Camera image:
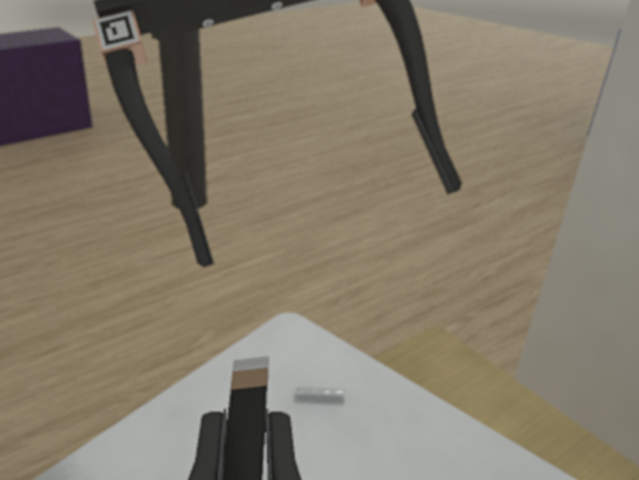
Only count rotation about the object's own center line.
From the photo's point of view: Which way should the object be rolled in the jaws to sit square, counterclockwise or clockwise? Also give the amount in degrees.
13° clockwise
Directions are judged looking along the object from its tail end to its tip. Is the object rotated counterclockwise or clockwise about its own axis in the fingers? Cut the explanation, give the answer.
counterclockwise
